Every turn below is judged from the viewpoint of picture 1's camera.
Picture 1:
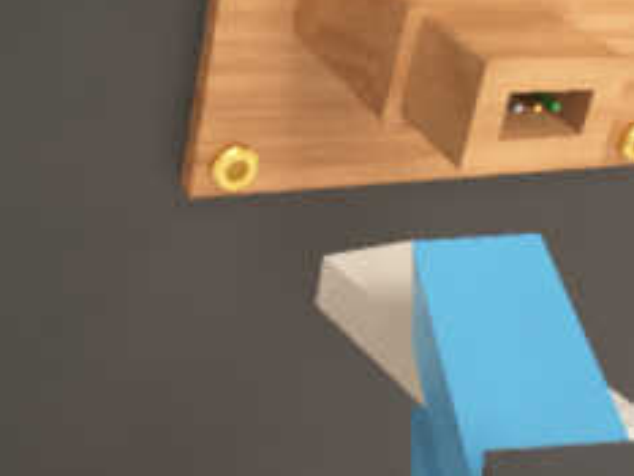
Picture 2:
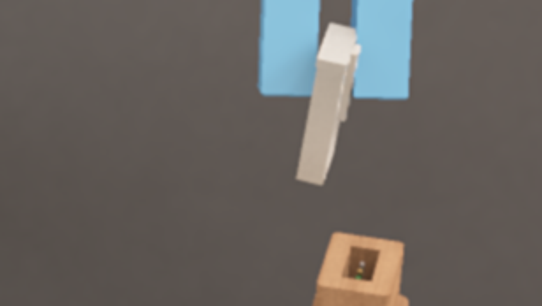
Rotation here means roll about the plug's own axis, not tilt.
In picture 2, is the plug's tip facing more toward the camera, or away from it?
away
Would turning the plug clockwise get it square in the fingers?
no
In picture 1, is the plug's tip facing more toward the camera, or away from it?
away
